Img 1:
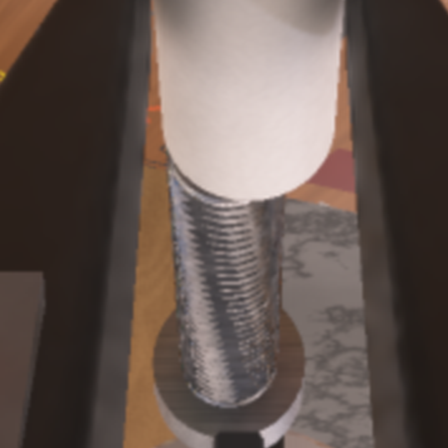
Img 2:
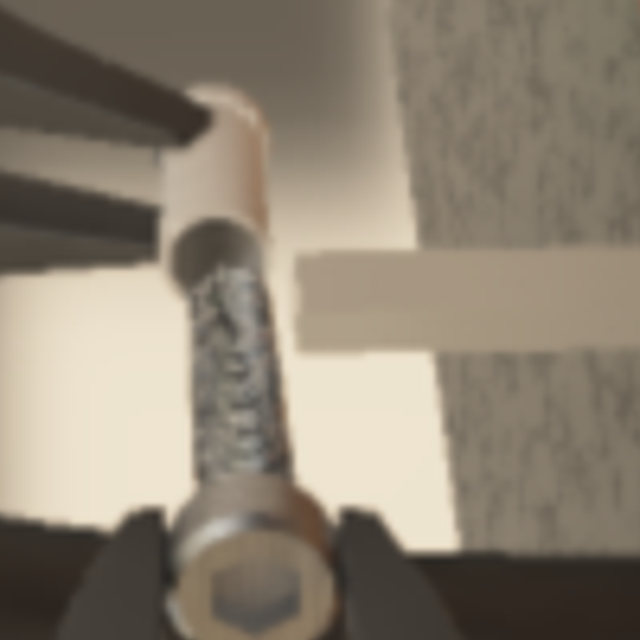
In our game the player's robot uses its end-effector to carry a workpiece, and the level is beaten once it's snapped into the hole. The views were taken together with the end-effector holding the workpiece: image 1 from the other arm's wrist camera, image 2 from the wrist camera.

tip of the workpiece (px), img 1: (226, 147)
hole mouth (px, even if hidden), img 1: (248, 120)
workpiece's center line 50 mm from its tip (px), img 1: (228, 335)
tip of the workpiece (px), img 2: (229, 301)
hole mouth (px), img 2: (216, 260)
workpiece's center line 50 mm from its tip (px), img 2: (247, 503)
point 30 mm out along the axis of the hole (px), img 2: (219, 362)
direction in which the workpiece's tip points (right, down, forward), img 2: [-0.02, -0.43, 0.90]
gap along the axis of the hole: 9 mm
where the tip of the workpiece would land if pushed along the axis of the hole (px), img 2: (228, 274)
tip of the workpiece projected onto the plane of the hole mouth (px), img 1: (225, 103)
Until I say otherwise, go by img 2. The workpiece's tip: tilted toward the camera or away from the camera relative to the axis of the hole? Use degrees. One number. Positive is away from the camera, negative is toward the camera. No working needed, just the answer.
0
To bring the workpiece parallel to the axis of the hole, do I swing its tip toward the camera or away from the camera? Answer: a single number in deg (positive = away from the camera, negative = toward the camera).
0
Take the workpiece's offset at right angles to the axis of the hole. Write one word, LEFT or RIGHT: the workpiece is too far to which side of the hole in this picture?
RIGHT
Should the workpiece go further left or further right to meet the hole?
left
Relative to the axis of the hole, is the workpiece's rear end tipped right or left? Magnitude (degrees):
right, 1°
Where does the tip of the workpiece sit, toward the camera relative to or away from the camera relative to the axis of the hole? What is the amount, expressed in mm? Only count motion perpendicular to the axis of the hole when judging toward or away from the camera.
away, 2 mm
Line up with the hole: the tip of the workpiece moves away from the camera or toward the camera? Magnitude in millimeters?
toward, 2 mm
